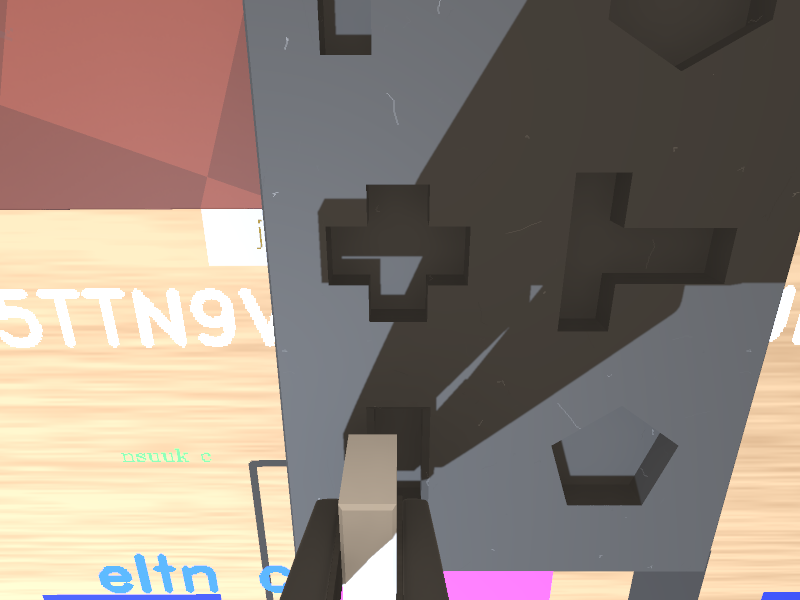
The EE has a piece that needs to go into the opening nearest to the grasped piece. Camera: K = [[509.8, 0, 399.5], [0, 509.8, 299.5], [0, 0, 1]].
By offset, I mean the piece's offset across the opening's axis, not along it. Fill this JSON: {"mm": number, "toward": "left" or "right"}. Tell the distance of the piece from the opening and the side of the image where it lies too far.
{"mm": 7, "toward": "left"}
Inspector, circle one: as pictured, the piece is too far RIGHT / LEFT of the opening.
Left
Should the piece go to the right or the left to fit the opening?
It should go to the right.
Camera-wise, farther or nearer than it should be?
Farther
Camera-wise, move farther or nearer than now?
Nearer
